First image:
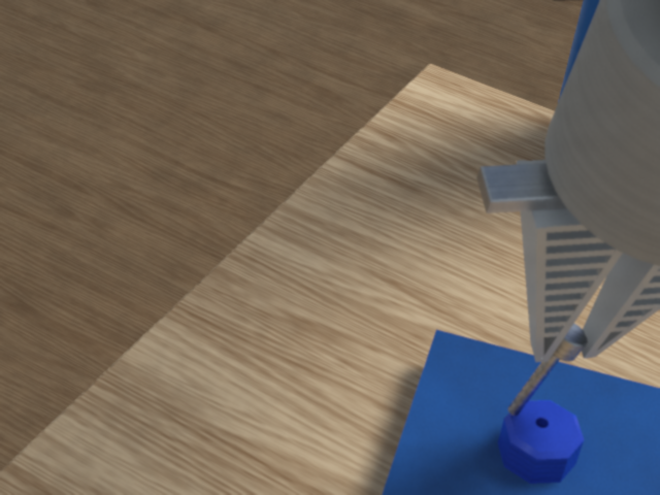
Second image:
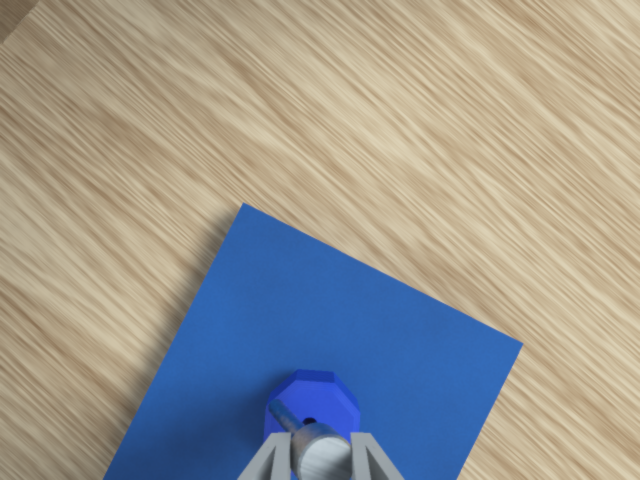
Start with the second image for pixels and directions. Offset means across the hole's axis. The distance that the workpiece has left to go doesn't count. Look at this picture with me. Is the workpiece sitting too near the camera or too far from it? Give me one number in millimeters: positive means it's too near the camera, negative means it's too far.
+4 mm
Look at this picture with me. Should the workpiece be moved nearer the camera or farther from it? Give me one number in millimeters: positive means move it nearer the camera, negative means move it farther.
-4 mm
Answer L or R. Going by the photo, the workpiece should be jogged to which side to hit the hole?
R
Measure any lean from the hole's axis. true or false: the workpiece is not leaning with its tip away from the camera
false
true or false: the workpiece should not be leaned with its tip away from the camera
true
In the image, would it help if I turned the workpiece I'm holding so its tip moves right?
Yes
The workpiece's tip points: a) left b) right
a
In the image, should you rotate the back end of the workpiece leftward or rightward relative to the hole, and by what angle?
Leftward, 19°
